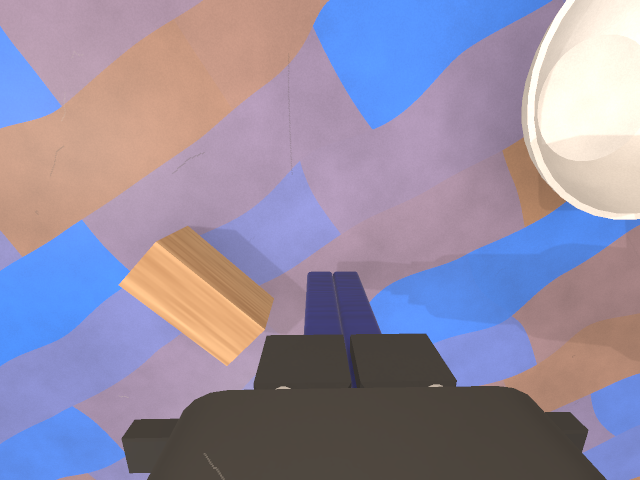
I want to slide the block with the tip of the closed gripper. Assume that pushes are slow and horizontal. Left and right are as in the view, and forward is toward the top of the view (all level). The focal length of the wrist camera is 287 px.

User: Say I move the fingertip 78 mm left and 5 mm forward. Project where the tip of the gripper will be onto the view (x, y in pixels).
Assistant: [188, 277]

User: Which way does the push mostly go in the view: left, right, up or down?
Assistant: left

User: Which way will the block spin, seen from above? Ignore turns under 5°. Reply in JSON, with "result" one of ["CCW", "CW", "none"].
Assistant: {"result": "CCW"}

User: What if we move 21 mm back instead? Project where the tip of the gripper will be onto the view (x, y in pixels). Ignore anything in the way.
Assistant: [332, 318]
